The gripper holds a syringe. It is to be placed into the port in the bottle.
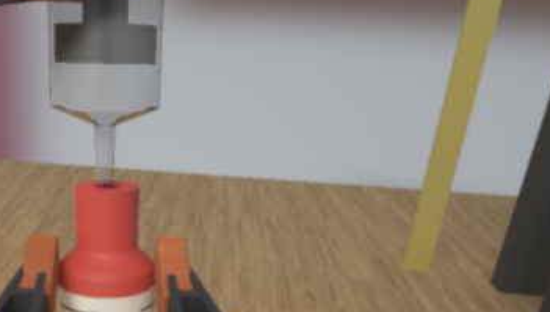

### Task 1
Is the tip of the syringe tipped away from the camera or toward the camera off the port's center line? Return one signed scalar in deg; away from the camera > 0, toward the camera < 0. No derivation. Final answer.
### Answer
0.0
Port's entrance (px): (107,186)
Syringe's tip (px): (104,181)
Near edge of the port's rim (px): (107,188)
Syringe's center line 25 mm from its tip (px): (105,32)
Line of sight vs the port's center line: 78.9°
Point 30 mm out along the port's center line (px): (108,6)
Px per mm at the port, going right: 5.5
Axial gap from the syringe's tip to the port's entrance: 0.9 mm
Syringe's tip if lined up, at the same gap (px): (107,181)
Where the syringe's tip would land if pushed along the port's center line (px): (104,186)
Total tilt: 0.0°
